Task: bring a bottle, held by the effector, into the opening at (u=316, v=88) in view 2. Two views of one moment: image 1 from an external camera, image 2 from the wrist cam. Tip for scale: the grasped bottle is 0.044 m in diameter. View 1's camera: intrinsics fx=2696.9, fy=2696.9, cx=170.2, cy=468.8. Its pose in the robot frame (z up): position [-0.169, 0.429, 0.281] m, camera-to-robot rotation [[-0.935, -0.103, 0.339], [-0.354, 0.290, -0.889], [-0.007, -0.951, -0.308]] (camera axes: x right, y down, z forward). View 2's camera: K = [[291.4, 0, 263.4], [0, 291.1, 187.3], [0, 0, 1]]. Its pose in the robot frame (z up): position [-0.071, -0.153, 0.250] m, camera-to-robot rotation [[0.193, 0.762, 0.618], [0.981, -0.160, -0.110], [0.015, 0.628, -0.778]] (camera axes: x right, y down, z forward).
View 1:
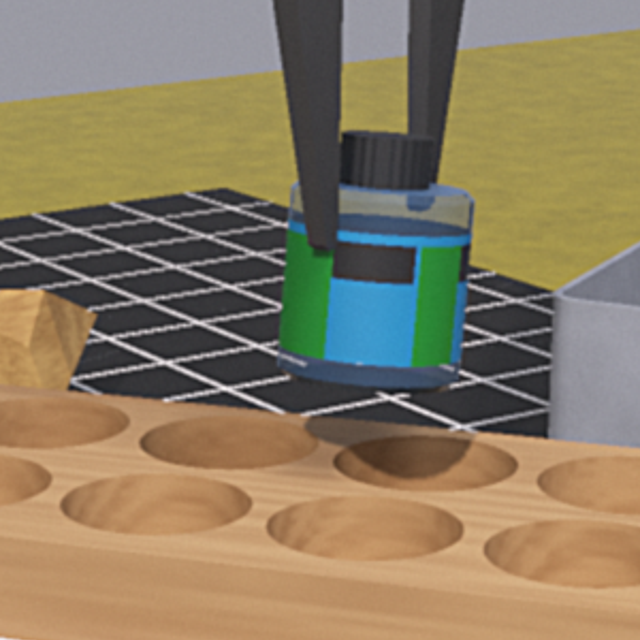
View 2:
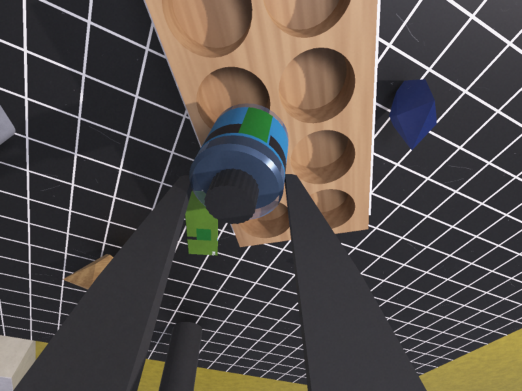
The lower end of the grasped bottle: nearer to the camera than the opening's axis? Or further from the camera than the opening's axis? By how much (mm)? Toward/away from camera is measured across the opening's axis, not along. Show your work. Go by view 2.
View 2: leading end at [250, 138], opening at [316, 88]
View 1: leading end at [366, 378], opening at [364, 527]
Let g be the gap along the axis, d the offset away from view 2's camera, and s the offset to the right in view 2
s ≈ -42.7 mm
In view 2 it looks 8.3 mm out along the axis: 0.38 g + 0.88 d + 0.27 s = 8.3
In view 1 it looks 35.9 mm out along the axis: 0.94 g + 0.09 d - 0.31 s = 35.9
Solving: g = 22.9 mm, d = 12.6 mm
Final answer: 12.6 mm further

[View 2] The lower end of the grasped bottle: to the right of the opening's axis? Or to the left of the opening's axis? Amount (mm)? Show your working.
Leading end at [250, 138], opening at [316, 88]
Gap along the axis ≈ 22.5 mm
Pushed straight in, it lands at [251, 121]
Its miss has a component of 69.4 px to the left
Scale that way ≈ 1.63 px/mm
Offset = 69.4 / 1.63 = 42.6 mm
Final answer: 42.6 mm left

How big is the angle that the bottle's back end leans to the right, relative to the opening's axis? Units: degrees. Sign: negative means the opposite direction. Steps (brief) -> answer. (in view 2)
Leading end at [250, 138]
50 mm back along its center line: [233, 192]
If it were straight, that would be at [248, 193]
The difference has a component of 14.1 px to the left
At about 2.2 px/mm, that's 14.1 / 2.2 = 6.4 mm
Its back end leans asin(6.4 / 50) = 7° that way, so its leading end points to the right
Final answer: -7

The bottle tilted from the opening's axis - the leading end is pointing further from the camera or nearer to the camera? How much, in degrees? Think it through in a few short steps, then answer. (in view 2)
Leading end at [250, 138]
50 mm back along its center line: [233, 192]
If it were straight, that would be at [248, 193]
The difference has a component of 3.0 px nearer to the camera
At about 1.76 px/mm, that's 3.0 / 1.76 = 1.7 mm
Its back end leans asin(1.7 / 50) = 2° that way, so its leading end points further from the camera
Final answer: 2 degrees further
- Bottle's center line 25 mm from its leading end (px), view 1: [375, 276]
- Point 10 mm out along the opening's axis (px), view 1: [365, 485]
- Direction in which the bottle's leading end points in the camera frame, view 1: [-0.07, 0.98, 0.20]
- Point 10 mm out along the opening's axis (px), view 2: [319, 94]
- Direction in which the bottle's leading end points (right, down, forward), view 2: [0.12, -0.62, 0.78]
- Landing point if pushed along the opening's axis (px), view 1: [365, 467]
